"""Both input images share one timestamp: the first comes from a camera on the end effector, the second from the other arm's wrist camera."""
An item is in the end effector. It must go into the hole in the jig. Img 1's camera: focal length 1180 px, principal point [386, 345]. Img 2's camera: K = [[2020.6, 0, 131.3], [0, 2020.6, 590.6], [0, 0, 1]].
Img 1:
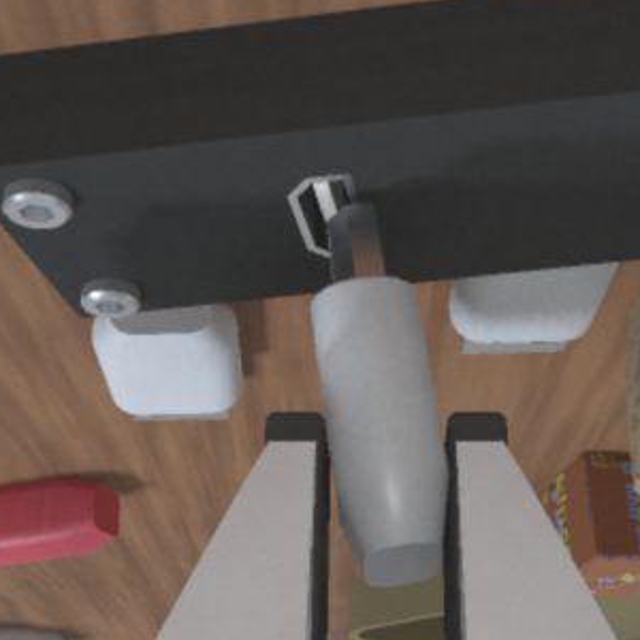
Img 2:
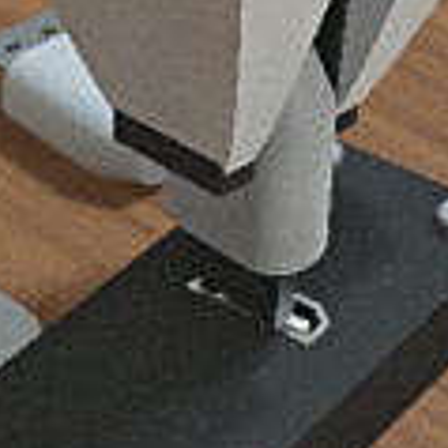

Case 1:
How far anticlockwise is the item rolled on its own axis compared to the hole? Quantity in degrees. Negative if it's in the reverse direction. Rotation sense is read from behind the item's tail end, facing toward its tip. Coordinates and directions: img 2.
-7
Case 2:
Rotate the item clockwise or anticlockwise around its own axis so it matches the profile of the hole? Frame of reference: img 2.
anticlockwise
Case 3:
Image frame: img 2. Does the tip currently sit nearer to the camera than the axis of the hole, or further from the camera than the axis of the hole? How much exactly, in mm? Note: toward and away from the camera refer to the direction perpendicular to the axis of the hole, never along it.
nearer, 0.5 mm
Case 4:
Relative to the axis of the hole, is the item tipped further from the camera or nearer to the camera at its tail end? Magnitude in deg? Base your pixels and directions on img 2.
nearer, 6°
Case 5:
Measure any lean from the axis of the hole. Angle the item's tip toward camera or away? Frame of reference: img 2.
toward
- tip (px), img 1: [351, 242]
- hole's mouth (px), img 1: [330, 220]
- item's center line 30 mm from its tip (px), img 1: [397, 530]
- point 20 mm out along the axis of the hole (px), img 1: [337, 409]
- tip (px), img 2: [241, 289]
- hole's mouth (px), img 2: [263, 300]
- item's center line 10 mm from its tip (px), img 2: [244, 218]
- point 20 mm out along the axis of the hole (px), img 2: [277, 144]
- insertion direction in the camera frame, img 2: [-0.02, 0.69, 0.72]
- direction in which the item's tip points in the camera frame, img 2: [0.02, 0.62, 0.78]
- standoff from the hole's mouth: 1.7 mm
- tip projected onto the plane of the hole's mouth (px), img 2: [240, 301]
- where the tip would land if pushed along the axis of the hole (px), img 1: [350, 227]
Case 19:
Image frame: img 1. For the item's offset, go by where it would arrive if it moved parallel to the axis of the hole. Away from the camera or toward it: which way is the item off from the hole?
away
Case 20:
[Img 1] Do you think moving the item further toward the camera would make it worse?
No
